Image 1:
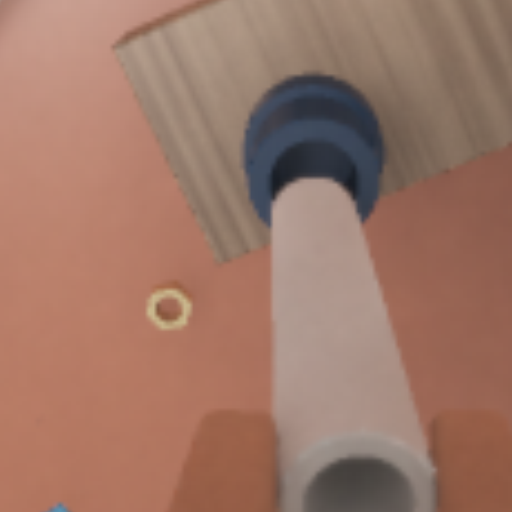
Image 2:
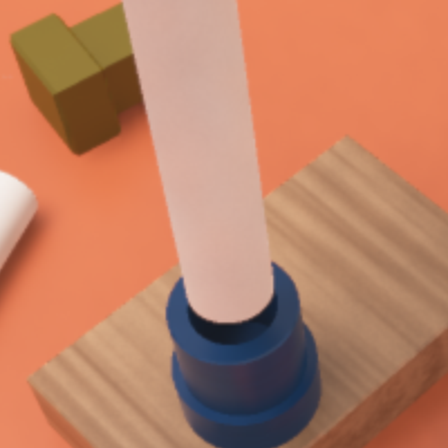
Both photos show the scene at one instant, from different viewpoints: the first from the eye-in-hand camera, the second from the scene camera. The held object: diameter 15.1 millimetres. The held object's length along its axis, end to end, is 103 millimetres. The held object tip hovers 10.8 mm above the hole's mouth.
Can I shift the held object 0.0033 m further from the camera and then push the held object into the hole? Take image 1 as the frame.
Not yet. That move goes the wrong way. Swing the held object's tail end 3 degrees further from the camera, pivoting on its leading end. Move the held object 0.0033 m nearer to the camera. Then guide it straight in.
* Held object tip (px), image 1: (313, 219)
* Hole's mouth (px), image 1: (314, 183)
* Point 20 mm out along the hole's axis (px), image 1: (315, 217)
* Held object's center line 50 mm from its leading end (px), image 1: (328, 315)
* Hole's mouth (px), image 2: (232, 306)
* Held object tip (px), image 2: (230, 287)
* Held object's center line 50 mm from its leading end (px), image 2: (193, 75)
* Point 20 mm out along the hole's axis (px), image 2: (218, 242)
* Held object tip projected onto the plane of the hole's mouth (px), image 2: (237, 321)
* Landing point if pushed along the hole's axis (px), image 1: (313, 200)

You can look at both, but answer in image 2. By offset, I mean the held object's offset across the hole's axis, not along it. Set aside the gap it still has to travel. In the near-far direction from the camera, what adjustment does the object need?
Move it farther from the camera.

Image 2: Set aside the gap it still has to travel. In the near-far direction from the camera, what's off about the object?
It's too near the camera.
